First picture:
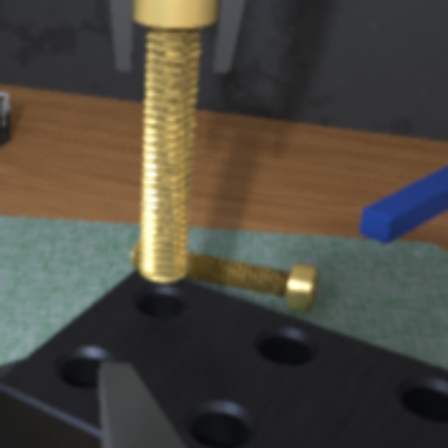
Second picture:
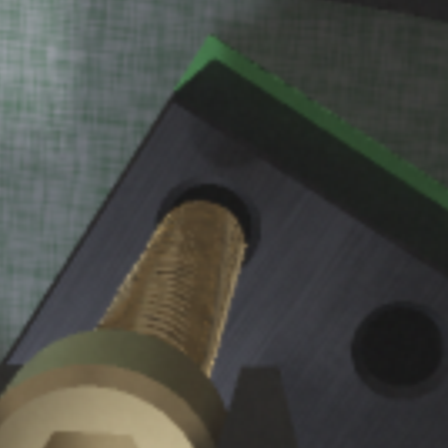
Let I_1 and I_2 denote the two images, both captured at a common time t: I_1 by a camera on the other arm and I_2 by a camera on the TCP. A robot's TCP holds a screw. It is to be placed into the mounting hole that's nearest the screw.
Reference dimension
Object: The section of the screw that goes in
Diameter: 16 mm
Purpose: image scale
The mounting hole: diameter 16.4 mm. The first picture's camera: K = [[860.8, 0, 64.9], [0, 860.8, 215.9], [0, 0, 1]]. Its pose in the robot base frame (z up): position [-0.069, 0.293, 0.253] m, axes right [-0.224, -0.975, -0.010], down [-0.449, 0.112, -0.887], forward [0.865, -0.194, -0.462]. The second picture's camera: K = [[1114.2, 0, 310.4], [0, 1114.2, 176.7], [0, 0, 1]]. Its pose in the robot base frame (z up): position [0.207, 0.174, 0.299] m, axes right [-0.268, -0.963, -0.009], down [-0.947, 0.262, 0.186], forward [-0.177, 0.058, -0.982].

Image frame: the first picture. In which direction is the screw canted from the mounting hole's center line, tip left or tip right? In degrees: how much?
0°

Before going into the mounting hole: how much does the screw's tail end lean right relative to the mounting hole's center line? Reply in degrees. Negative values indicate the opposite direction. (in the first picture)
0
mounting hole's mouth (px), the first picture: (161, 300)
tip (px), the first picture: (162, 270)
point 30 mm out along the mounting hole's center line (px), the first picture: (165, 223)
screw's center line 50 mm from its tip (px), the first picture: (169, 132)
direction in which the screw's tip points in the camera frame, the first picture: [0.01, 0.89, 0.46]
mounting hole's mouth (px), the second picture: (208, 227)
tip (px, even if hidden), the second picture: (201, 242)
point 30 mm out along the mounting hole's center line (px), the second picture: (190, 269)
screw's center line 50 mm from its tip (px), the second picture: (162, 331)
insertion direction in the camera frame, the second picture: [0.01, -0.19, 0.98]
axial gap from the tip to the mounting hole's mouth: 12.0 mm
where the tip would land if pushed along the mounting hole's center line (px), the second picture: (207, 226)
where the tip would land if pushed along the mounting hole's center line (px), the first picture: (161, 300)
